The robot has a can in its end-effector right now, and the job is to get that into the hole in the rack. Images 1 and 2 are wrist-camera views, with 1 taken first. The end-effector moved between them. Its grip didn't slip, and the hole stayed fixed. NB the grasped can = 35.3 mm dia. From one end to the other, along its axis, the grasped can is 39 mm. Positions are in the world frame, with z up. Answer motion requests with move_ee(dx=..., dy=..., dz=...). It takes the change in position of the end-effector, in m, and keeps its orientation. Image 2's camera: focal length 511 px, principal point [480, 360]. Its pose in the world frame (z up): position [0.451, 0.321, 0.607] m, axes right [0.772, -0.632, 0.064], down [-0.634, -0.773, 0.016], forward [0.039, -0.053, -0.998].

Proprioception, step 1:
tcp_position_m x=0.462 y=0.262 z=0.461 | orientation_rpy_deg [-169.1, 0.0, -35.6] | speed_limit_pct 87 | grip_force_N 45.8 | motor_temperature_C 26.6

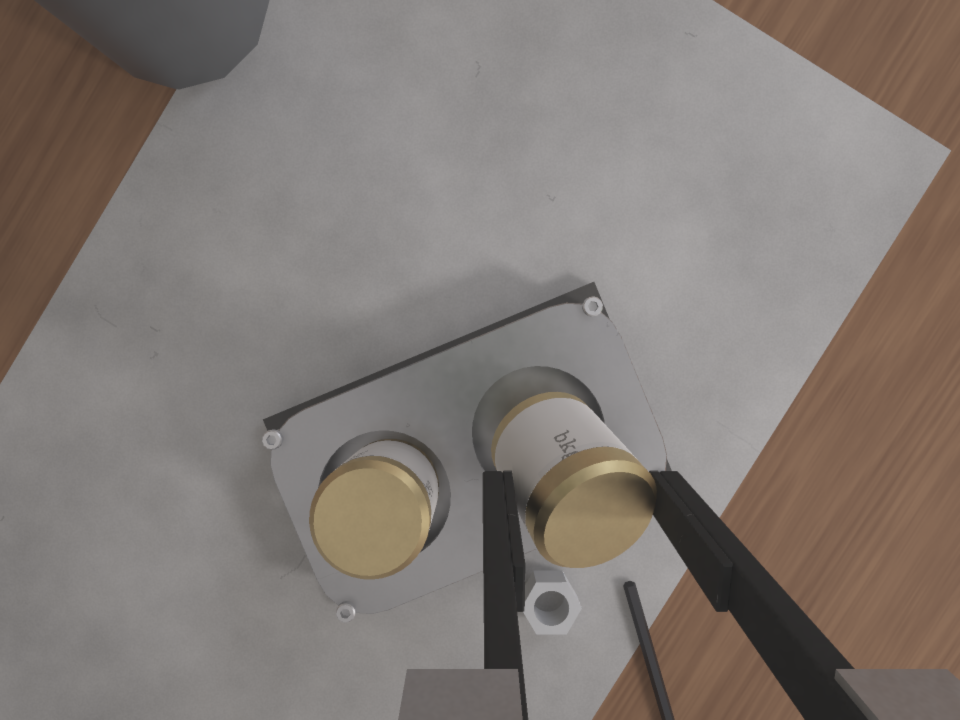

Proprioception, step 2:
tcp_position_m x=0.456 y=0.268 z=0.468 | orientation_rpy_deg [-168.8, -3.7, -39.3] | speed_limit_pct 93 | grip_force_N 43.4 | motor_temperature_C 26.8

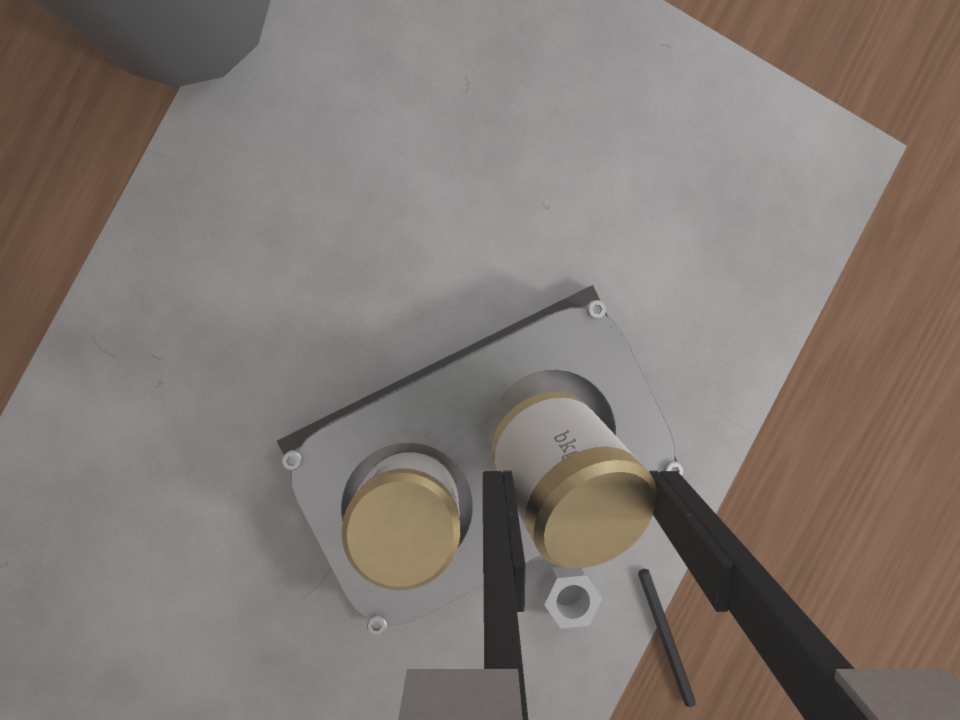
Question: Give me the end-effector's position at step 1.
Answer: x=0.462 y=0.262 z=0.461

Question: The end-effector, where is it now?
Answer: x=0.456 y=0.268 z=0.468
